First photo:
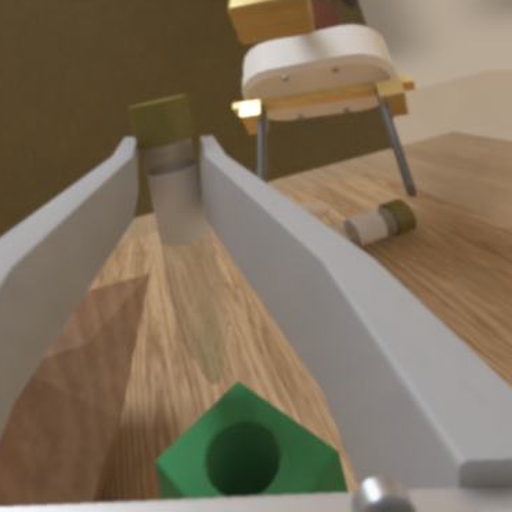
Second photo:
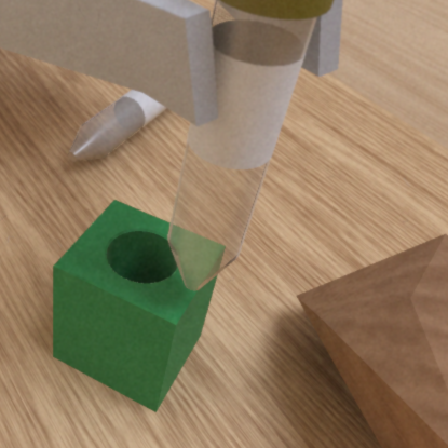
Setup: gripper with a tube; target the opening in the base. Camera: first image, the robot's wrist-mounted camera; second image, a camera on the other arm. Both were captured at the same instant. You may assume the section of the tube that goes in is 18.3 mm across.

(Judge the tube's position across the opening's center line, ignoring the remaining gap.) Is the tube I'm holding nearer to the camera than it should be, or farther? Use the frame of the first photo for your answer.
It's farther than it should be.
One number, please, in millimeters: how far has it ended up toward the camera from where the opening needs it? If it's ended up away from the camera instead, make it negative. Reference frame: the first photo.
-20 mm
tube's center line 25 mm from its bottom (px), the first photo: [198, 298]
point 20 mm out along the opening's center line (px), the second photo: [150, 203]
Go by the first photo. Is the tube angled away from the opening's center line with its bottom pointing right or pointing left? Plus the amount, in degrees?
0°
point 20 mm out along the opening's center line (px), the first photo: [225, 376]
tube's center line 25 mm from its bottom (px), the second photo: [210, 216]
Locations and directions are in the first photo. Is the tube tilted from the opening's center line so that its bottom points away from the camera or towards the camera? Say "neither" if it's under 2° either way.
neither
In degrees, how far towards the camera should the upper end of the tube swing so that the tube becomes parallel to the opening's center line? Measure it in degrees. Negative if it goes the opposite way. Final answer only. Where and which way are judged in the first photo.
1
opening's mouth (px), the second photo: [143, 254]
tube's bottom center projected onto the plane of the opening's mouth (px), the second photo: [189, 299]
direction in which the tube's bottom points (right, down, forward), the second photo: [-0.08, 0.72, 0.69]
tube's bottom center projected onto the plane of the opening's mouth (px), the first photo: [219, 399]
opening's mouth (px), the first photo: [242, 454]
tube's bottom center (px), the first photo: [214, 379]
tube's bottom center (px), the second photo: [193, 284]
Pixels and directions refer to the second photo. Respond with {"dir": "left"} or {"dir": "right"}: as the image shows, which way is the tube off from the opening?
{"dir": "right"}
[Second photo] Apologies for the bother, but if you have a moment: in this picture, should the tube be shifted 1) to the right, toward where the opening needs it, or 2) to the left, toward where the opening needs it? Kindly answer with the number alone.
2
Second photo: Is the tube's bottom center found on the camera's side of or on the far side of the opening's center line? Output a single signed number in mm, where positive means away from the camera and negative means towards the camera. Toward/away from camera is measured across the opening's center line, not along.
-14
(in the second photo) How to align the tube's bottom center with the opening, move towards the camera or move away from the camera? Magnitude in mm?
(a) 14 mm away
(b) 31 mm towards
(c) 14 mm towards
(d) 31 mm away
a
